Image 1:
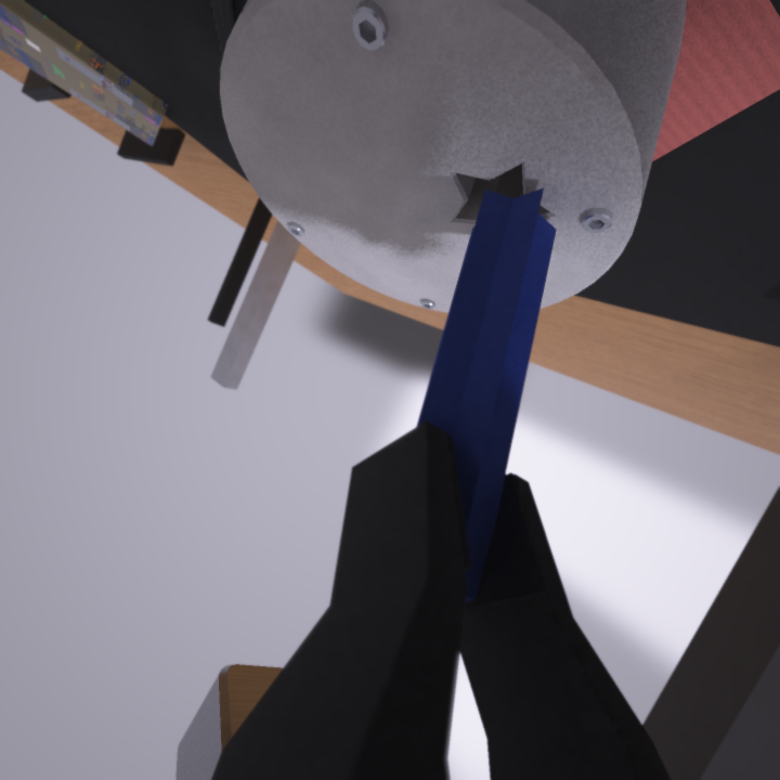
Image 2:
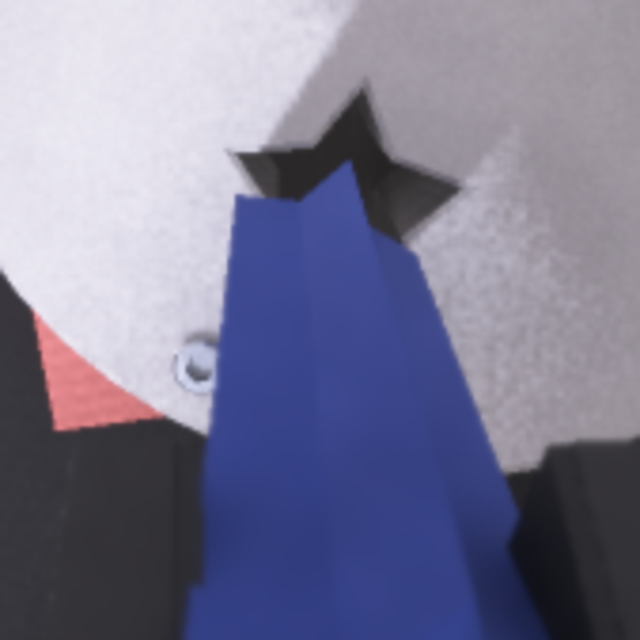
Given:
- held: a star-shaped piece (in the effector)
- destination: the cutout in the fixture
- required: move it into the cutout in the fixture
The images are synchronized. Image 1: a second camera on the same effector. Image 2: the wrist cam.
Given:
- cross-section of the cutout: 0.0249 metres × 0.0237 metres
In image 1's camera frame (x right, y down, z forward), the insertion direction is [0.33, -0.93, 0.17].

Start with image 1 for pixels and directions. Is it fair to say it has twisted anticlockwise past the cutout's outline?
No

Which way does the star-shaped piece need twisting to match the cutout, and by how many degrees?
Counterclockwise, 9.6°

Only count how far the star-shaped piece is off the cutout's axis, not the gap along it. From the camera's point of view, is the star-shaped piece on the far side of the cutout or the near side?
The near side

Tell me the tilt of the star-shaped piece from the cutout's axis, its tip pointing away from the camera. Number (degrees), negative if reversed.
4.8

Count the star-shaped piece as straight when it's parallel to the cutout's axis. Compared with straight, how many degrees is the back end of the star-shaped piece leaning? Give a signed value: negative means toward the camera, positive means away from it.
-4.8°

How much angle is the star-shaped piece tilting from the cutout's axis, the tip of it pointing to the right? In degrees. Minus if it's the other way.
-3.0
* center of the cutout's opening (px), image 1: (495, 206)
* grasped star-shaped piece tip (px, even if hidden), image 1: (514, 214)
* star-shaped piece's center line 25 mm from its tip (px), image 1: (492, 302)
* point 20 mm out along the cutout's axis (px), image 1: (472, 276)
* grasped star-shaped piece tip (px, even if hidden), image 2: (315, 249)
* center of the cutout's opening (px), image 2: (342, 208)
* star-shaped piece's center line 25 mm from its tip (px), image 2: (325, 329)
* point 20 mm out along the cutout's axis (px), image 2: (352, 242)
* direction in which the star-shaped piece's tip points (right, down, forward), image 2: [0.08, -0.27, 0.96]
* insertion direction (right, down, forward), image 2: [0.09, -0.18, 0.98]
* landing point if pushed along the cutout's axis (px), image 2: (314, 245)
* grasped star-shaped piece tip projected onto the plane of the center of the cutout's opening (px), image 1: (516, 207)
